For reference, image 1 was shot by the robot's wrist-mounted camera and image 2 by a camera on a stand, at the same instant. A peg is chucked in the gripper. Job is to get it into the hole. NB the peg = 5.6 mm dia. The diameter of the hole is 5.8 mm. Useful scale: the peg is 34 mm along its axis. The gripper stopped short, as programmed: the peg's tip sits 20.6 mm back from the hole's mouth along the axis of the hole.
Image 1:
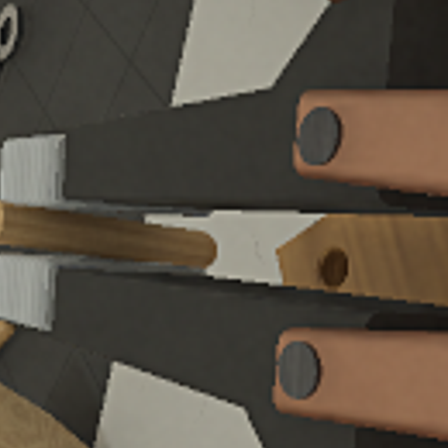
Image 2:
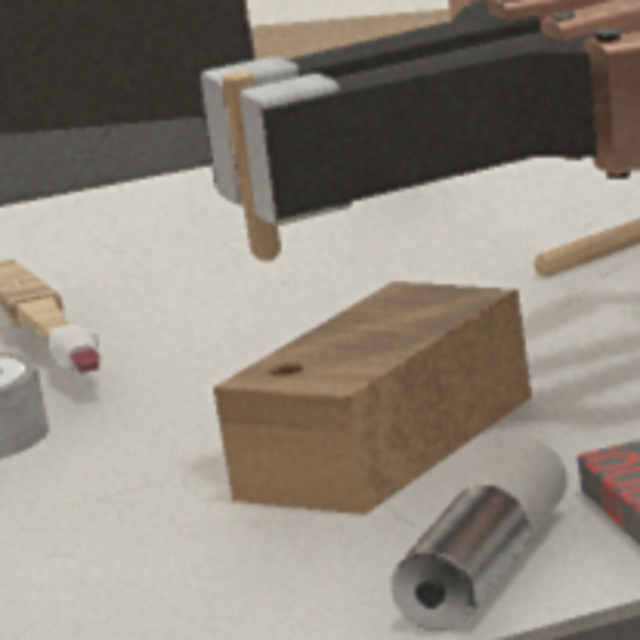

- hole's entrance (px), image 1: (332, 268)
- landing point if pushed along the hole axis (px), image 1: (331, 268)
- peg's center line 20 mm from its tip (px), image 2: (250, 152)
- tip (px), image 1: (213, 252)
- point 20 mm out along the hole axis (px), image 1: (217, 253)
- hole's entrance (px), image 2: (285, 369)

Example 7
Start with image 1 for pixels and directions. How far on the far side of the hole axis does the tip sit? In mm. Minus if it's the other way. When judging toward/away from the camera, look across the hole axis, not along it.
0
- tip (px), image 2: (268, 261)
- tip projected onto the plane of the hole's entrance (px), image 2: (285, 369)
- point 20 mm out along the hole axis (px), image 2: (268, 264)
